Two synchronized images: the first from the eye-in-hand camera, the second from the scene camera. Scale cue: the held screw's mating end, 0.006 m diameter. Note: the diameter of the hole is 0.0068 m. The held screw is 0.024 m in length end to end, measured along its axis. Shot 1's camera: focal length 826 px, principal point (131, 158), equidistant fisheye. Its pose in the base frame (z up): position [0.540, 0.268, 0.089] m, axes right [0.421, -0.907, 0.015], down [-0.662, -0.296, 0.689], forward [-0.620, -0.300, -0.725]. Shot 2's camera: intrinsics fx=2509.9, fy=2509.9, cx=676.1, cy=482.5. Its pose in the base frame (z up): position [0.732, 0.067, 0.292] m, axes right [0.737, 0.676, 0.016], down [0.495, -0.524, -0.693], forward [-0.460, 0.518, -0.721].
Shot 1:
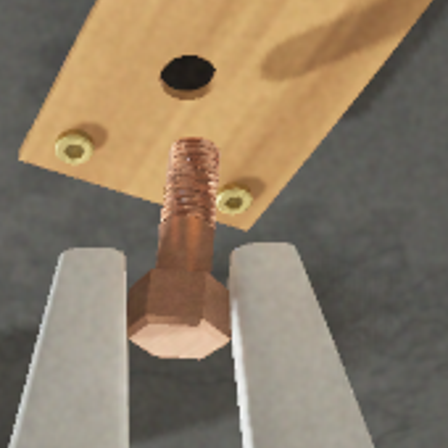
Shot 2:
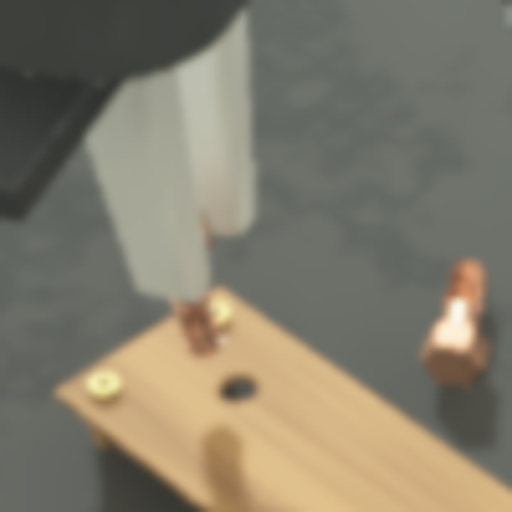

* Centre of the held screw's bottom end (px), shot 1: (195, 151)
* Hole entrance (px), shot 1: (188, 78)
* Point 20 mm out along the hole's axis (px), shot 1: (201, 202)
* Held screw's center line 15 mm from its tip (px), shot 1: (183, 266)
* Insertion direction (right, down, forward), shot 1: [-0.01, -0.69, 0.72]
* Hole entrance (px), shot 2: (237, 388)
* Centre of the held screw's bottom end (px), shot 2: (205, 349)
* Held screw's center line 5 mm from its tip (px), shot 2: (198, 322)
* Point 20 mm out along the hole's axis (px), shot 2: (223, 295)
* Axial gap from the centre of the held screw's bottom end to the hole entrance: 8 mm
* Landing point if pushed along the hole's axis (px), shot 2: (211, 384)
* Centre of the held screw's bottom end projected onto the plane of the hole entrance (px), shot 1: (190, 107)
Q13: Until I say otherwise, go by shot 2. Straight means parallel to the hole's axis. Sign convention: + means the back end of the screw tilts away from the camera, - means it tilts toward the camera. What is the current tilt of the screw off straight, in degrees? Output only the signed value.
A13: +12
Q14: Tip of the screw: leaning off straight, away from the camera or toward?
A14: Toward
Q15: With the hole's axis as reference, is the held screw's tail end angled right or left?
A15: Left
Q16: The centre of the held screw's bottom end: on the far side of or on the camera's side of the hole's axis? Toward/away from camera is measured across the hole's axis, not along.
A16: Far side
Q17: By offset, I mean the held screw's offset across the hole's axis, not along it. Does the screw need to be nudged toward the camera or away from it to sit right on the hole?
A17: Toward it
